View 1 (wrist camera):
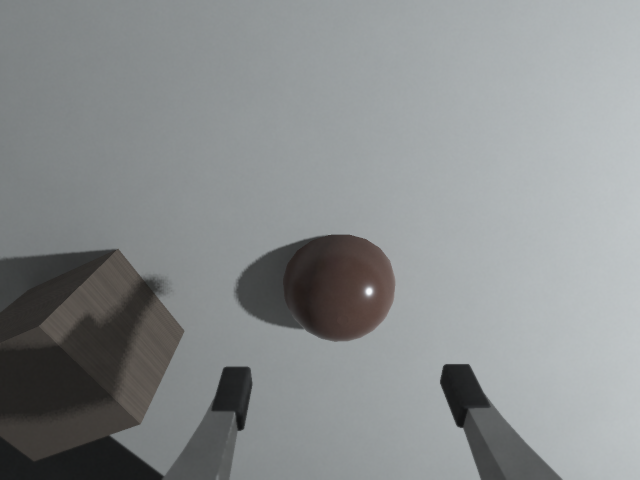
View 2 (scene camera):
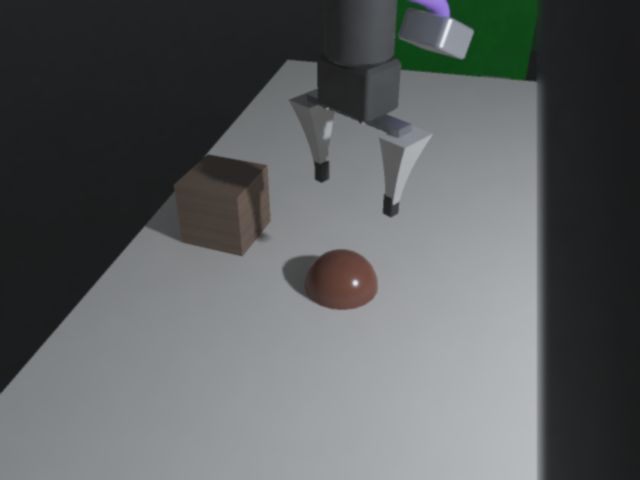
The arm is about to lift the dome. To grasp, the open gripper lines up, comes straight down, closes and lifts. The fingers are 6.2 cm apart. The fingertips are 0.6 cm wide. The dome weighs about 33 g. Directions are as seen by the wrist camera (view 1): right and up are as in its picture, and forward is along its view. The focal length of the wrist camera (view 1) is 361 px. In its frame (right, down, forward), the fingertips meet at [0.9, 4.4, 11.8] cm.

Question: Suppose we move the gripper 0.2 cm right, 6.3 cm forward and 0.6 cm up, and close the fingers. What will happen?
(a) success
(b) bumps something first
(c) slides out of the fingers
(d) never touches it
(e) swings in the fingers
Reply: c

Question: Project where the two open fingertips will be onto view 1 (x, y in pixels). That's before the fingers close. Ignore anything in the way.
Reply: [279, 315] and [403, 314]

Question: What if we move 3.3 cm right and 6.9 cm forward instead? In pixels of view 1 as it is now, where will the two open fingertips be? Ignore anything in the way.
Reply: [341, 325] and [460, 324]

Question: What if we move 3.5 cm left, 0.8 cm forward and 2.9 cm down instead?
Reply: [154, 451] and [332, 448]

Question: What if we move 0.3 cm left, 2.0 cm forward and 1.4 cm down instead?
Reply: [254, 391] and [416, 389]

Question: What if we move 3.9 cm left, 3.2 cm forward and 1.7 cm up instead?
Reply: [172, 306] and [321, 305]

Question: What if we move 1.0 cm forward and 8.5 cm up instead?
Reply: [257, 124] and [431, 123]

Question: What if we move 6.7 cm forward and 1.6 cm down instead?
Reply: [276, 357] and [397, 356]

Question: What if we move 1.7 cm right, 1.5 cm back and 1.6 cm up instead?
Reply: [303, 339] and [519, 336]
